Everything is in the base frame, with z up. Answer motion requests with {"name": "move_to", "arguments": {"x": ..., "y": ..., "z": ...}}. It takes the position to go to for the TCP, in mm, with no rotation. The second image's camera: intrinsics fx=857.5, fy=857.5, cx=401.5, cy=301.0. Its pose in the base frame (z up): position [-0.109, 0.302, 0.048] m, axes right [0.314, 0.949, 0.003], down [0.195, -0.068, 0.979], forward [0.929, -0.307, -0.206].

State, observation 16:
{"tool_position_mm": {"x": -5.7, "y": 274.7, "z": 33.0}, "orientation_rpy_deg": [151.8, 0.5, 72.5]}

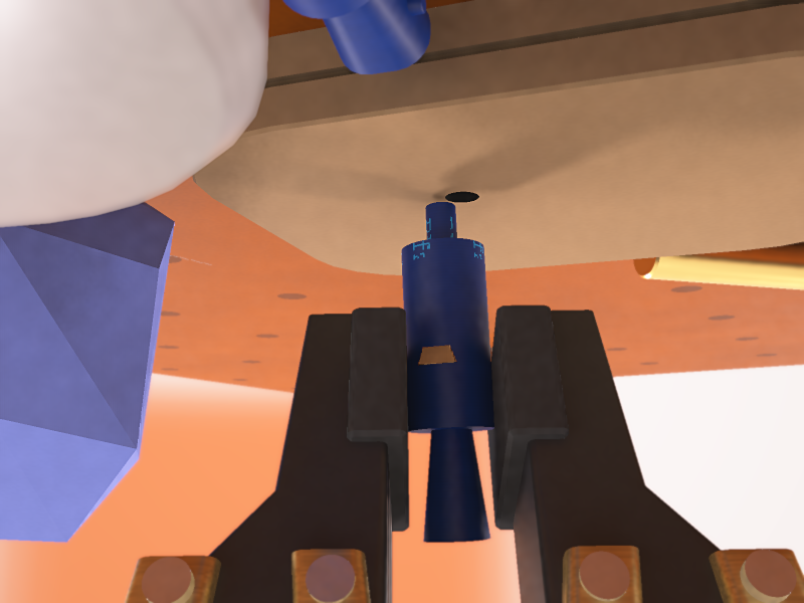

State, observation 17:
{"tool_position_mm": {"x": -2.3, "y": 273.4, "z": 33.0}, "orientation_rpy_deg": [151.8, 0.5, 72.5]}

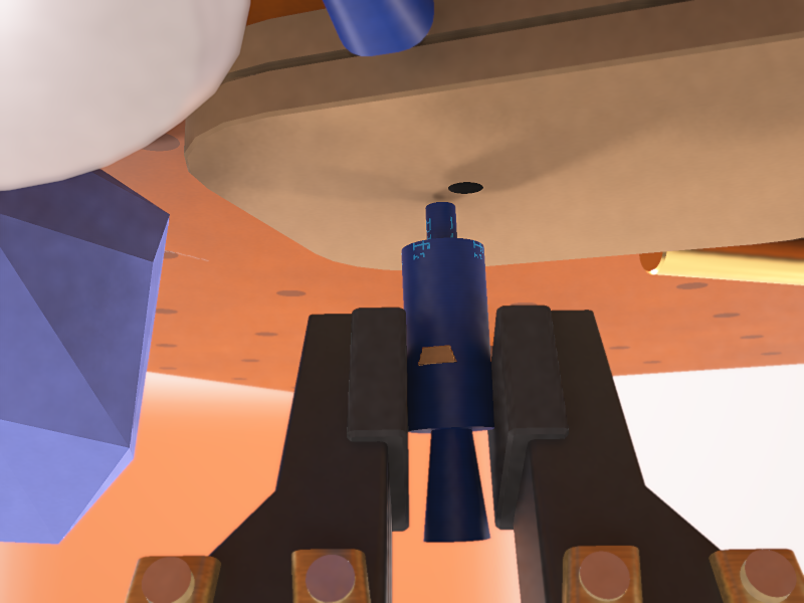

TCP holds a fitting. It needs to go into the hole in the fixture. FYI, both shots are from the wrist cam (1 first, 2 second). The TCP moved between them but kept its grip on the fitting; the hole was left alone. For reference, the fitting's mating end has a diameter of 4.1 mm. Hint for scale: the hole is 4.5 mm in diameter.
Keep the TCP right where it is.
{"name": "move_to", "arguments": {"x": -2.3, "y": 273.4, "z": 33.0}}

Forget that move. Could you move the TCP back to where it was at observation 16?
{"name": "move_to", "arguments": {"x": -5.7, "y": 274.7, "z": 33.0}}
